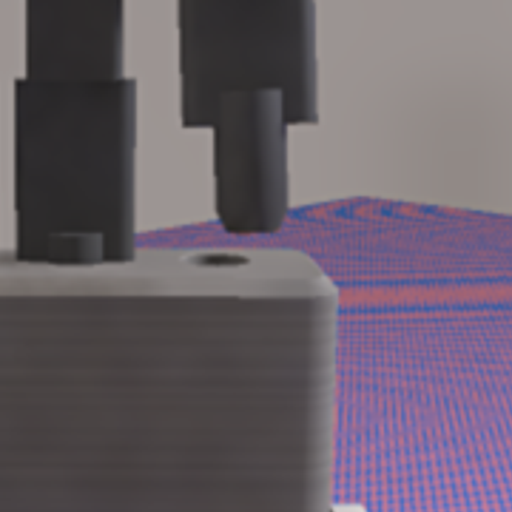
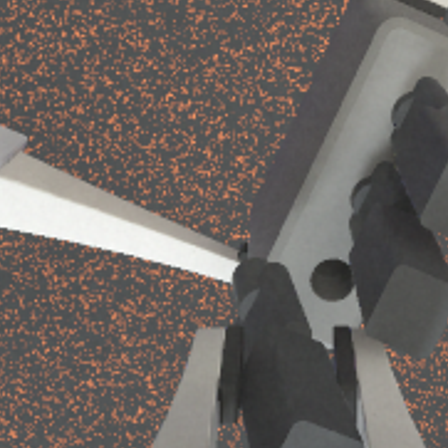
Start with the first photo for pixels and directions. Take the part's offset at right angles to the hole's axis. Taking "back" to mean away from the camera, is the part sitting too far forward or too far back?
too far forward
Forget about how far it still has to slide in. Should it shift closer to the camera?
No
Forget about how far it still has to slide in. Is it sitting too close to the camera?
Yes
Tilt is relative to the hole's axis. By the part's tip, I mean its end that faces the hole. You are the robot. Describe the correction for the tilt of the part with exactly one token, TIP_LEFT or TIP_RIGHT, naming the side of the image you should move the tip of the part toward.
TIP_LEFT
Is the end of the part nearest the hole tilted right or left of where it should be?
right
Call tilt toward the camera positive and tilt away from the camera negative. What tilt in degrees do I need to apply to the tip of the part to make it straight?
-7°
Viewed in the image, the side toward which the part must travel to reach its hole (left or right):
Left
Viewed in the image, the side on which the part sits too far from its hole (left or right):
Right
